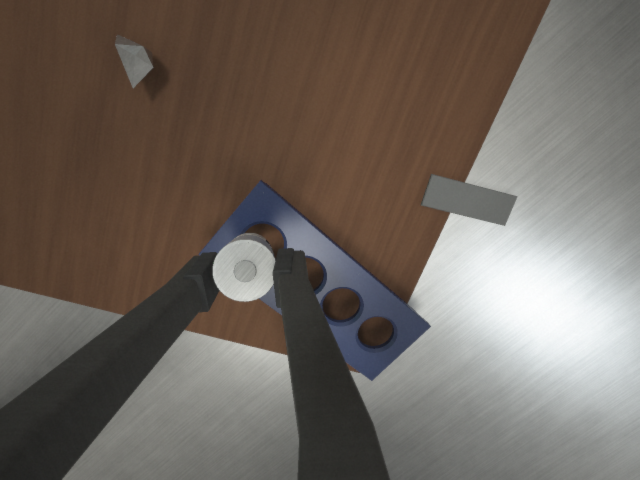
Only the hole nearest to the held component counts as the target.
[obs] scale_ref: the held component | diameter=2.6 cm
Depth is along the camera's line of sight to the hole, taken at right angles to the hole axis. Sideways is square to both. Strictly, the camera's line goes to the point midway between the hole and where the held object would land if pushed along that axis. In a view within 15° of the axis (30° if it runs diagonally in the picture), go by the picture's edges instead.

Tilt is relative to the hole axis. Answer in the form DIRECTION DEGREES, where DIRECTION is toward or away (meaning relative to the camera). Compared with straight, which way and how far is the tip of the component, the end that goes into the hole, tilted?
away 14
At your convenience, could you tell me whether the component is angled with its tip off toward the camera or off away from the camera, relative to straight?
Away
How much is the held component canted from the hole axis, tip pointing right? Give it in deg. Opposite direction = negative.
-1
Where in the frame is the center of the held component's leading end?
(250, 255)
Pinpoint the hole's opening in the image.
(262, 244)
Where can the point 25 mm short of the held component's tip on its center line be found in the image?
(248, 261)
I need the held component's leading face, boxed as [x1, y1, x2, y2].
[226, 232, 273, 277]
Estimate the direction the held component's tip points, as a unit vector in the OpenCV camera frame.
[-0.18, -0.08, 0.98]
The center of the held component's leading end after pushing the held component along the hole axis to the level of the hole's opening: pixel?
(254, 244)
